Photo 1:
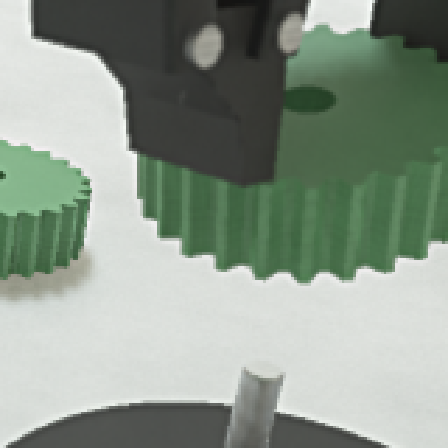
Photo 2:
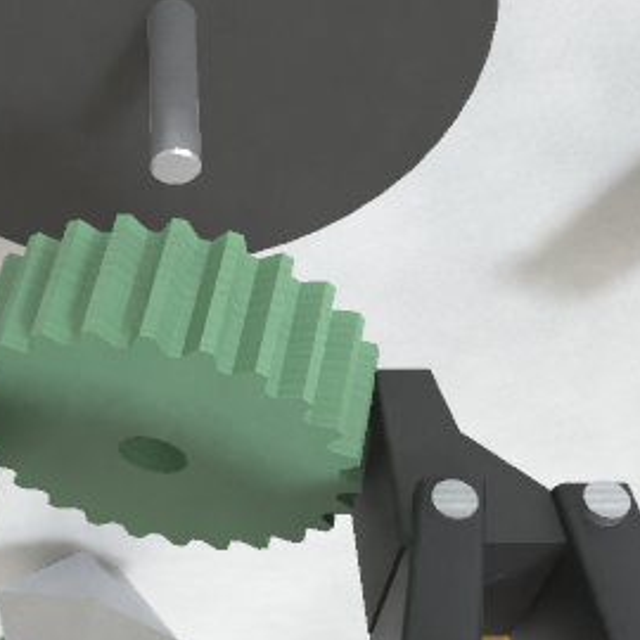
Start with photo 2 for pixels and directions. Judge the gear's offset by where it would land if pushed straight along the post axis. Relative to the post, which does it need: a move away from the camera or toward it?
away
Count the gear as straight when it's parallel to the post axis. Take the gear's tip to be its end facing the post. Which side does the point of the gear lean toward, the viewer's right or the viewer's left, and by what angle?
The viewer's right, 14°
